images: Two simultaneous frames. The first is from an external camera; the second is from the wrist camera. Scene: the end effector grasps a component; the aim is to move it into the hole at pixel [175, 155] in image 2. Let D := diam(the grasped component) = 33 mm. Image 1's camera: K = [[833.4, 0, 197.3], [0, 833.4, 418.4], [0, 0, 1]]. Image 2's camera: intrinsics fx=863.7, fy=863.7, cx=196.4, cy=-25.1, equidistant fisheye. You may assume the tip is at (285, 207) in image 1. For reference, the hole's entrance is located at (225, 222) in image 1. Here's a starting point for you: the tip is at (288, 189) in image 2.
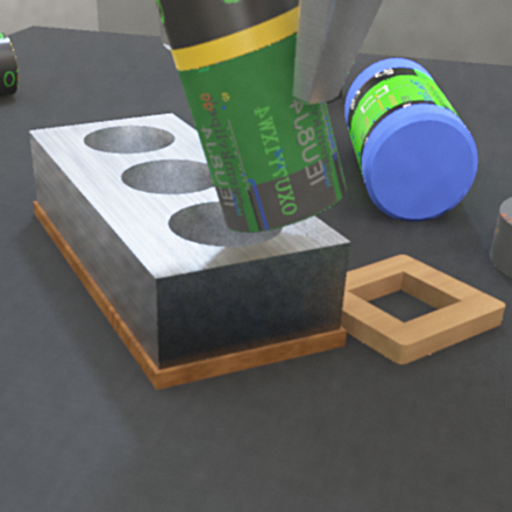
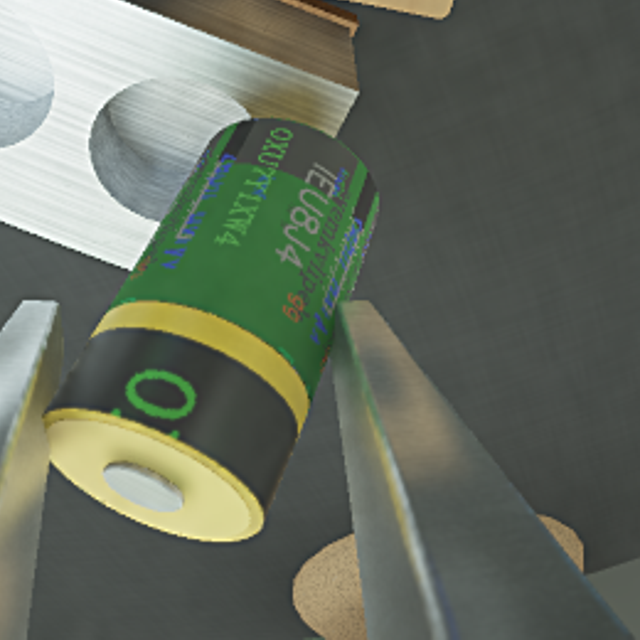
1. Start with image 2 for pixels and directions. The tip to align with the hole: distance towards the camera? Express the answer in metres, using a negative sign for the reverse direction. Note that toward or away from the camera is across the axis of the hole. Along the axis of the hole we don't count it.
-0.0027
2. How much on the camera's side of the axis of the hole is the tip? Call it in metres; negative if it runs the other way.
+0.0027
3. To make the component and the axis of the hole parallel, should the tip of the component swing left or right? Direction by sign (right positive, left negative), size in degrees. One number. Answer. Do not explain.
-16
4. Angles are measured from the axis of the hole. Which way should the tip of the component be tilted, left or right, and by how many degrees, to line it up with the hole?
Left, 16 degrees
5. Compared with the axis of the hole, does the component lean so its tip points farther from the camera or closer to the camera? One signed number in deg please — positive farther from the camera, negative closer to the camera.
-11
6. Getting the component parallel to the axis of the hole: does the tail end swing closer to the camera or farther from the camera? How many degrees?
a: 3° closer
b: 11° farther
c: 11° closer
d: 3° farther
c
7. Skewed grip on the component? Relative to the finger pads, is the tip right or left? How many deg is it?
22° right
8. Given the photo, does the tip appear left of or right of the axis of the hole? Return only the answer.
Right
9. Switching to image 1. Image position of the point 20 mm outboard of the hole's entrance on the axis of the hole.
(227, 153)
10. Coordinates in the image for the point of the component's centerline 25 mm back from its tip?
(259, 113)
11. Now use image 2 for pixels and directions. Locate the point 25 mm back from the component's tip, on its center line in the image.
(239, 293)
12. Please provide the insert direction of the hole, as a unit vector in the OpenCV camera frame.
[0.10, -0.36, 0.93]
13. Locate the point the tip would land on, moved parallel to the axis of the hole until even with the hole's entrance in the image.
(289, 157)
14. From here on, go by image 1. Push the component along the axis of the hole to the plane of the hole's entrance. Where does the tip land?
(283, 243)
